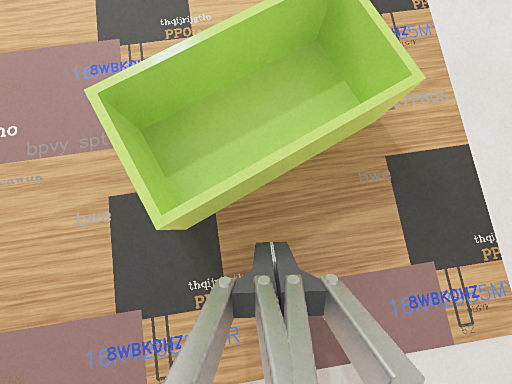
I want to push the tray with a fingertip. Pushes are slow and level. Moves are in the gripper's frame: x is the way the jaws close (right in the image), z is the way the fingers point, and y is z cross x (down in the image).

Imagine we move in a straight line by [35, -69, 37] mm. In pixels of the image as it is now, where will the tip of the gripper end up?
[326, 111]

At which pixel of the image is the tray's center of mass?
[256, 112]

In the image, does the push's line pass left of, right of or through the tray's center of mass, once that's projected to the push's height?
Right of it

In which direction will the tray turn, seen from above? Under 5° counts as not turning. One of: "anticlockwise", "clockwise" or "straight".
anticlockwise
